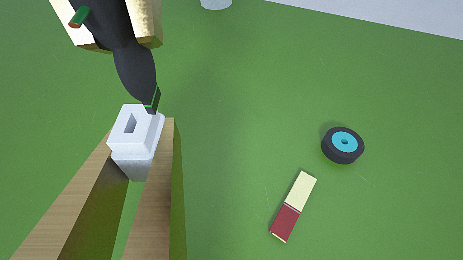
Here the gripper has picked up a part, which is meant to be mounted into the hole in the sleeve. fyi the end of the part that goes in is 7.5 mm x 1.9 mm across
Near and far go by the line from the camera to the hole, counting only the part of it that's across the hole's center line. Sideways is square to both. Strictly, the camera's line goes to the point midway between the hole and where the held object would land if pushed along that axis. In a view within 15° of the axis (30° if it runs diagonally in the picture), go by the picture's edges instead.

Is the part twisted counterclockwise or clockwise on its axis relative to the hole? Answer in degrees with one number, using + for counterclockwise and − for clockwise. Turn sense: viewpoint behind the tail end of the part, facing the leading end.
-2

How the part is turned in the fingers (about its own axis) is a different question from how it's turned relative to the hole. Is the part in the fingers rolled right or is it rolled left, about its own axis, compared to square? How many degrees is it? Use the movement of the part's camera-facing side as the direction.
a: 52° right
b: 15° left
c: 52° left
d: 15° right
b

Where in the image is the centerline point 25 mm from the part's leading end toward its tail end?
x=114, y=17

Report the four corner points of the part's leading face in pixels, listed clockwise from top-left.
x=154, y=93, x=161, y=93, x=155, y=115, x=148, y=115

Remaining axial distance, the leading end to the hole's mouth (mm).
10 mm

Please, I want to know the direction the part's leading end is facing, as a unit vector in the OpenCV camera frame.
[-0.02, 0.52, 0.86]

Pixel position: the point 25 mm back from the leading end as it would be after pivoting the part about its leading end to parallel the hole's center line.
x=117, y=9

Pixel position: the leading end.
x=155, y=104

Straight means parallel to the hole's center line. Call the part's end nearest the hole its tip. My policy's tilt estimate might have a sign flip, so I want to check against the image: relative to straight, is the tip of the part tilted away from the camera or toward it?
The tip is tilted away from the camera.

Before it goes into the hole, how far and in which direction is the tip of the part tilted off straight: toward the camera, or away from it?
7° away from the camera

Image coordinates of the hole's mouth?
x=132, y=121

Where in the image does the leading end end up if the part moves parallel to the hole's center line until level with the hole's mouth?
x=163, y=125

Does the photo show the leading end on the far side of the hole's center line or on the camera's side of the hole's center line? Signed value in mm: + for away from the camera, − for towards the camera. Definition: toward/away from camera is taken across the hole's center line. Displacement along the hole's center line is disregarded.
-7

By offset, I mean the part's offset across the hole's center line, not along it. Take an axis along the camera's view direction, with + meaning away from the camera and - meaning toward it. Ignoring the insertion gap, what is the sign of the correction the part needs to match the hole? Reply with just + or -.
+
